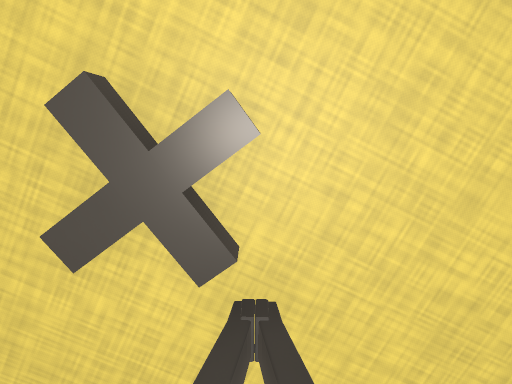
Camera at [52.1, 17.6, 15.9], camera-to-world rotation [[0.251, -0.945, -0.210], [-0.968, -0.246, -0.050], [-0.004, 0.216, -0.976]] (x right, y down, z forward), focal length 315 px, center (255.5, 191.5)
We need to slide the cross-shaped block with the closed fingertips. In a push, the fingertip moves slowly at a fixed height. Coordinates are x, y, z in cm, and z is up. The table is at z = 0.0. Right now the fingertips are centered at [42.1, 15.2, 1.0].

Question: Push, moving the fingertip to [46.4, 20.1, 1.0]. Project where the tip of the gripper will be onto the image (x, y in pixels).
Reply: [180, 222]

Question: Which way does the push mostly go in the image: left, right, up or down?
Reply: up

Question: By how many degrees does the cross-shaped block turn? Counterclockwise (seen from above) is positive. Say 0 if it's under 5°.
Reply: 0
